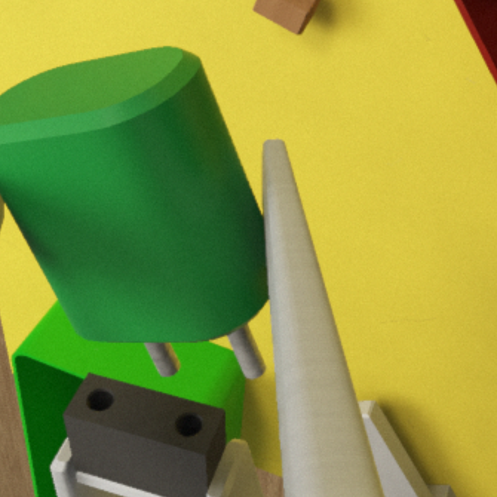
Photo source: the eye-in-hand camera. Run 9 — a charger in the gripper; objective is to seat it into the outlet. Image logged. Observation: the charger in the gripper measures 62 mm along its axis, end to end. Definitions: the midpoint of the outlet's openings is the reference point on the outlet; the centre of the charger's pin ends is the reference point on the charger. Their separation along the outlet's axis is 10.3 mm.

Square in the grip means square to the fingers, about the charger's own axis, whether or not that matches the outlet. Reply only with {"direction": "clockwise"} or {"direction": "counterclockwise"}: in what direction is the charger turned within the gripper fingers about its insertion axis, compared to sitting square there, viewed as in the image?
{"direction": "clockwise"}
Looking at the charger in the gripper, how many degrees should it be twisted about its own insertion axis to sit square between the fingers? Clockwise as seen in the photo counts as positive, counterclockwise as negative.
-24°
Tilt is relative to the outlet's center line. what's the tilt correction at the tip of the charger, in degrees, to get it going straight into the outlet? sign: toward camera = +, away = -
-12°
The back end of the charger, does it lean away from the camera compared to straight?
Yes
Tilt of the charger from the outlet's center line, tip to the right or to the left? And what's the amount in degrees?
Right, 17 degrees
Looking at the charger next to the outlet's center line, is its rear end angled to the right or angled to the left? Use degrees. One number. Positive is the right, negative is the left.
-17
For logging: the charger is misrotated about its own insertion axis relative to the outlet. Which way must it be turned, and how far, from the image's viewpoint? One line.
counterclockwise 2 degrees
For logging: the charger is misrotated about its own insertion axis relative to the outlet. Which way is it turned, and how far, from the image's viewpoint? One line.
clockwise 2 degrees
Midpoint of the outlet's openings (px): (144, 411)
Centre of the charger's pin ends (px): (212, 371)
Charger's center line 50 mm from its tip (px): (108, 150)
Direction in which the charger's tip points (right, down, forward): [0.32, 0.85, 0.42]
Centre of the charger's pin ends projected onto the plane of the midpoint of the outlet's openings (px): (214, 405)
